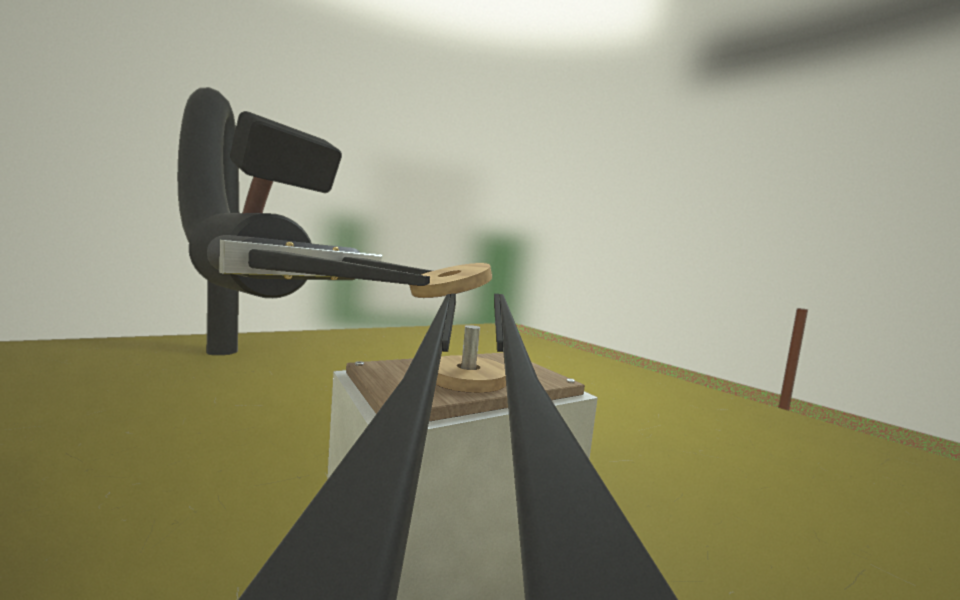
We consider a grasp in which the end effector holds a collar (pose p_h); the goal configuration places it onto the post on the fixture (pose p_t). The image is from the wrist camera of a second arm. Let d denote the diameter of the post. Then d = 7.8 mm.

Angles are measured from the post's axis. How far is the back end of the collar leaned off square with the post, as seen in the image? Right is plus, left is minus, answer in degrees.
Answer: -16.9°

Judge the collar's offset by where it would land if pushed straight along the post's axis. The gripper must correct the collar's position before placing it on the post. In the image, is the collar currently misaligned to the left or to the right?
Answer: To the left

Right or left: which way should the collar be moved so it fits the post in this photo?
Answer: right

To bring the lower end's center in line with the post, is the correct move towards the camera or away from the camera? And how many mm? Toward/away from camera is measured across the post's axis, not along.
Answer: Can't tell exactly from this view: probably between 8.0 mm towards and 5.0 mm away. A closer look or another angle would help.

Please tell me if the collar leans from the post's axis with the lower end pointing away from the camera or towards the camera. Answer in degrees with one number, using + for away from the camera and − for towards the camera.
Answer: +9.3

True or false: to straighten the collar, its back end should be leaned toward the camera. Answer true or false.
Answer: false
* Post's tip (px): (472, 326)
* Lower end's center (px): (452, 285)
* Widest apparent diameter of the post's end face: 15 px
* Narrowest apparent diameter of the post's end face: 3 px
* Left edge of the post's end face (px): (465, 326)
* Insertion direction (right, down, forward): [-0.10, 0.99, 0.10]
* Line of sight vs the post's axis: 79.9°
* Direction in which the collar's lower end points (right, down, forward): [0.19, 0.95, 0.26]
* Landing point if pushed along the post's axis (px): (448, 324)
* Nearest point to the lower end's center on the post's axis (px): (476, 287)
